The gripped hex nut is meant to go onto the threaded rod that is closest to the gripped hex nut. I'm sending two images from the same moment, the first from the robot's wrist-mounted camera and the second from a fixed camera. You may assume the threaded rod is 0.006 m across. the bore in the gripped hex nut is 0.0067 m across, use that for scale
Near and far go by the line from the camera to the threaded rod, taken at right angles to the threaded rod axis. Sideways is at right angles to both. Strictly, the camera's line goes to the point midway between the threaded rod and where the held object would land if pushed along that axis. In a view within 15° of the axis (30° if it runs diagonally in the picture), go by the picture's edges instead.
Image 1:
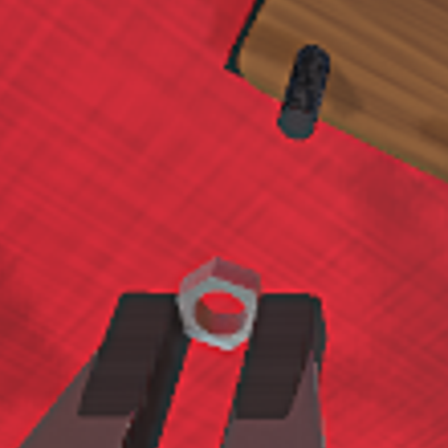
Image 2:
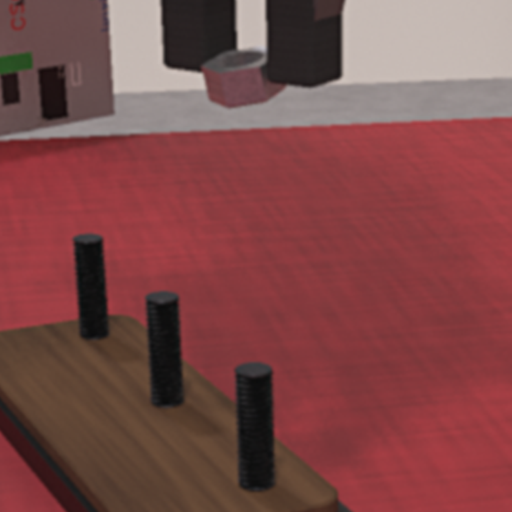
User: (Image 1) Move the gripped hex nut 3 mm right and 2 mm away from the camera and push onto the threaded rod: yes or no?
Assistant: No. Swing the gripped hex nut's rear end 12° away from the camera, pivoting on its leading end. Then make that move, and guide it straight on.
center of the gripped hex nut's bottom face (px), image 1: (225, 292)
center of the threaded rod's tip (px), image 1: (295, 125)
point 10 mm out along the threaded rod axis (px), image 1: (285, 163)
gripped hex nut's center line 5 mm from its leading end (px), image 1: (220, 313)
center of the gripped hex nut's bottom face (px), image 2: (248, 95)
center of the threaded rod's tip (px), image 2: (253, 368)
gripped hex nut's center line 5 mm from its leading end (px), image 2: (240, 60)
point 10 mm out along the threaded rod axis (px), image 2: (252, 305)
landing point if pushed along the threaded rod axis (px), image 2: (255, 376)
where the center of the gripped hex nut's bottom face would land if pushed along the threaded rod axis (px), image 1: (279, 110)
